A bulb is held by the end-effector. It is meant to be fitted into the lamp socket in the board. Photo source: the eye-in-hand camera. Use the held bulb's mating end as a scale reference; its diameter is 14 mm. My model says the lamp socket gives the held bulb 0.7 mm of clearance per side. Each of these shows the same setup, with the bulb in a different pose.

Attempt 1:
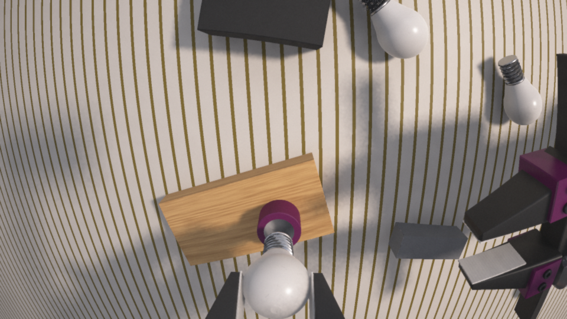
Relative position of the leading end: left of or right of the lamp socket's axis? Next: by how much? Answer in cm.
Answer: 0.0 cm

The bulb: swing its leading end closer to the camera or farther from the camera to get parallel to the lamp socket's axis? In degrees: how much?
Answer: 0°

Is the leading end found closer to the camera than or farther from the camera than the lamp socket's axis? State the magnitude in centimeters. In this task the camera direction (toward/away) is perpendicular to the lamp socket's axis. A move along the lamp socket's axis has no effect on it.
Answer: 0.0 cm

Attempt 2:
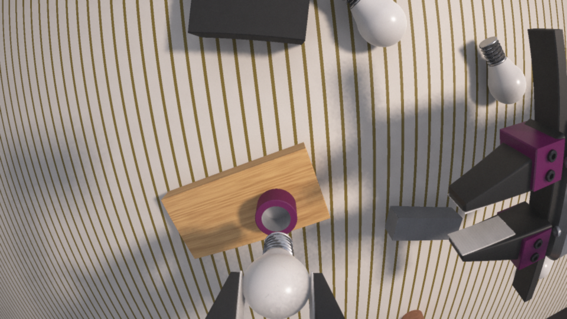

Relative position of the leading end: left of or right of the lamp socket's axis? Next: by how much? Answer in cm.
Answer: 0.2 cm right

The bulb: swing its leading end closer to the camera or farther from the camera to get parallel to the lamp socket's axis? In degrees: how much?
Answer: 0°

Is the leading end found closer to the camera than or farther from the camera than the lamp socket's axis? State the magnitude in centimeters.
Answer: 0.2 cm farther

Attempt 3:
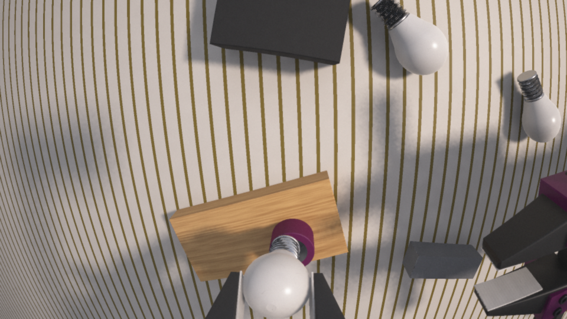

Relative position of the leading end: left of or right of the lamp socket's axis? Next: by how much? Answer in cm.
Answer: 0.3 cm left

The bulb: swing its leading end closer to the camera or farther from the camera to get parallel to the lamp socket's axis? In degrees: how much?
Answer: 2° closer

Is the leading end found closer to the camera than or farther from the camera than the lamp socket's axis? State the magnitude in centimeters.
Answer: 0.5 cm closer

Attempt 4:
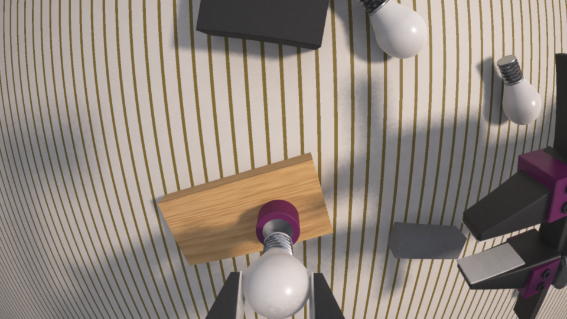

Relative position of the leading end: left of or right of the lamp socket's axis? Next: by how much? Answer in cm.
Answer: 0.0 cm

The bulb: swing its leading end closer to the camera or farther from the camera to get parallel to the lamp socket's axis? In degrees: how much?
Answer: 0°

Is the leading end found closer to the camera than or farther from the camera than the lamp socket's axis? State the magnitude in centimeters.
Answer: 0.0 cm

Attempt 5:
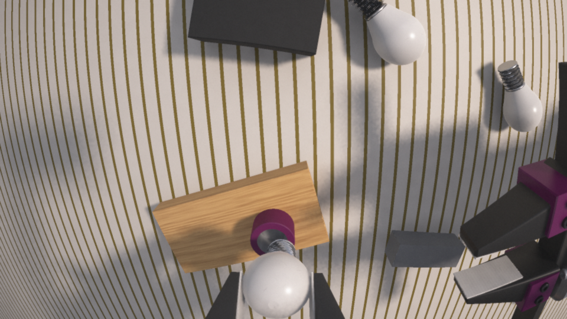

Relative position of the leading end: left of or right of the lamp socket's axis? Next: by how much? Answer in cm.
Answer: 0.5 cm right

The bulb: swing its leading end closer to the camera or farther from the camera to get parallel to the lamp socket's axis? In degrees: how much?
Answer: 9° closer

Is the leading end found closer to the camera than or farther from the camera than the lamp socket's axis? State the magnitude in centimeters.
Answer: 0.1 cm farther

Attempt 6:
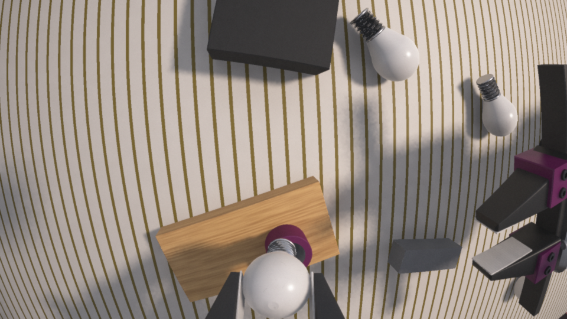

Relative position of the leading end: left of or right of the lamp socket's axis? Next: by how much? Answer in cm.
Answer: 0.3 cm left

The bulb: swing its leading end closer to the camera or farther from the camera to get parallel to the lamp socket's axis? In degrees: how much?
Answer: 3° closer

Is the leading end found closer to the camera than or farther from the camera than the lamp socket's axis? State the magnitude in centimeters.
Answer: 0.5 cm closer

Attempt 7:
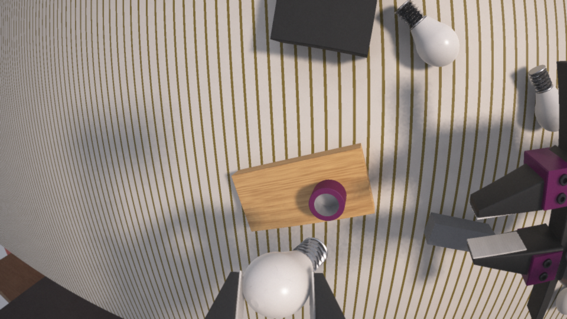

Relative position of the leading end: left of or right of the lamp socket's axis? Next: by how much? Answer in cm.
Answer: 0.2 cm right

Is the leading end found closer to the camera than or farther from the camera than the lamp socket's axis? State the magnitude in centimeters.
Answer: 0.1 cm closer

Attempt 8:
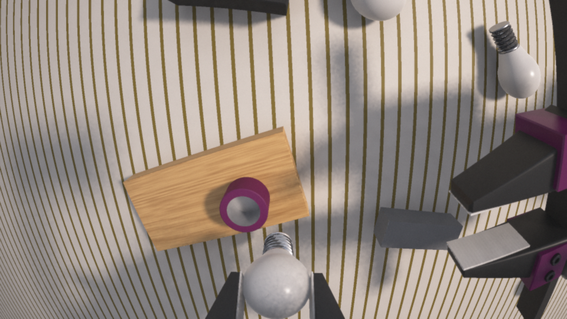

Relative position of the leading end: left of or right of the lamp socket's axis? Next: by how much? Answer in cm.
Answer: 1.8 cm right

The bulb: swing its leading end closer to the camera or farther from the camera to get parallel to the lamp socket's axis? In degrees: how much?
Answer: 0°

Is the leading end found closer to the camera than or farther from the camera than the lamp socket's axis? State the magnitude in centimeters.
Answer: 1.4 cm farther
